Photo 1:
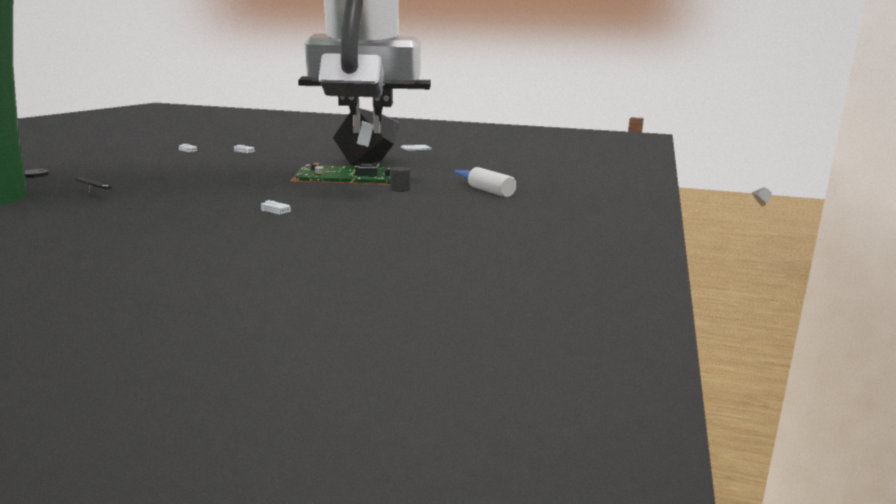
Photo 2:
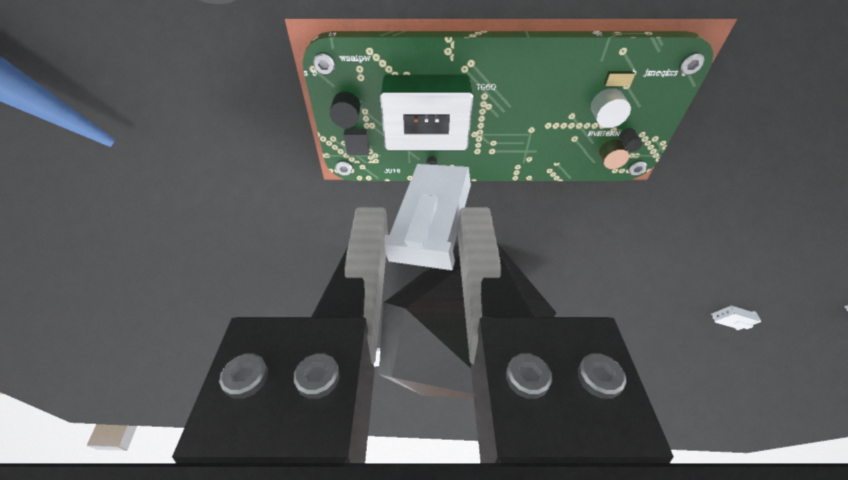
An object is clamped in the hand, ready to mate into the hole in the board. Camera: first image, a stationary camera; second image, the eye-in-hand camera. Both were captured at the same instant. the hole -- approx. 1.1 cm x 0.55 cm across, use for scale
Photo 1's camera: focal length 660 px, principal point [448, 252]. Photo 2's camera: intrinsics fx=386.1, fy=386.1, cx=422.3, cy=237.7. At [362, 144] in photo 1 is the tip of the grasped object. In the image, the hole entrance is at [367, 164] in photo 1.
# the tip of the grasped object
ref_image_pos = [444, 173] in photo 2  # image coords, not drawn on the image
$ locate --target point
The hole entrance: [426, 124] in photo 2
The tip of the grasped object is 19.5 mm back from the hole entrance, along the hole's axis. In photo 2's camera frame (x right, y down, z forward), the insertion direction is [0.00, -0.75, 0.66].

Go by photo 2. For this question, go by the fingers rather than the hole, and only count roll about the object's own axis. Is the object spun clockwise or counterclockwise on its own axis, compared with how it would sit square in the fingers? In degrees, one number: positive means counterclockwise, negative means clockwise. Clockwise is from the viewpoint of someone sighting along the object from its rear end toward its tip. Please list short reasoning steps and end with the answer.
Across its tip, its midline runs from [419, 172] to [469, 175]
Square in the fingers, that would run from [419, 168] to [469, 178]
So it's rolled about 10° counterclockwise
=> 10
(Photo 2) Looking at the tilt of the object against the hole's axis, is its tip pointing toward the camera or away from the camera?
Toward
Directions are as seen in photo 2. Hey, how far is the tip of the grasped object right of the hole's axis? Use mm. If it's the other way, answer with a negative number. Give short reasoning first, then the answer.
Tip at [444, 173], hole at [426, 124]
Gap along the axis ≈ 19.5 mm
Pushed straight in, it lands at [441, 121]
Its miss has a component of 15.0 px right
Scale that way ≈ 4.21 px/mm
Offset = 15.0 / 4.21 = 3.6 mm
=> 3.6
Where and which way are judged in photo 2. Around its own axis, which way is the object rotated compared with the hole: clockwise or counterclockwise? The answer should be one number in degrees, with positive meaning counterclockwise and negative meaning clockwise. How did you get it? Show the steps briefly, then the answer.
Across its tip, its midline runs from [419, 172] to [469, 175]
Matched to the hole, that would run from [419, 169] to [469, 178]
So it's rolled about 9° counterclockwise
=> 9
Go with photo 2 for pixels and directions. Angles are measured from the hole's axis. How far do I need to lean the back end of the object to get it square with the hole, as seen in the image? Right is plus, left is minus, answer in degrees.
16°
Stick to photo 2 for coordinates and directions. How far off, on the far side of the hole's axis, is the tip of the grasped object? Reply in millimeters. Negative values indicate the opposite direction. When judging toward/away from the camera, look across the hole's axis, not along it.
-0.7
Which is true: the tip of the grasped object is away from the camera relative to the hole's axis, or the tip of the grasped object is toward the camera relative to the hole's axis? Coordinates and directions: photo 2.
Toward
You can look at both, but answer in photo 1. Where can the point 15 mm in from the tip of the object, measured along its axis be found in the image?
[366, 129]
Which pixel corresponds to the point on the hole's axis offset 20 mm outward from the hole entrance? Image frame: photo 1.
[366, 144]
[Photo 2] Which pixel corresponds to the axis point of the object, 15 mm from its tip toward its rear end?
[425, 231]
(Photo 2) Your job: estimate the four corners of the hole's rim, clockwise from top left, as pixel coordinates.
[402, 113], [450, 113], [449, 134], [403, 134]
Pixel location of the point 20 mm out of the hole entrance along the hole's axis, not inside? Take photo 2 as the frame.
[427, 178]
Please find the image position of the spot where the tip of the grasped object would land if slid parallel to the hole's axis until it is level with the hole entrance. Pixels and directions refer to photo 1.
[363, 165]
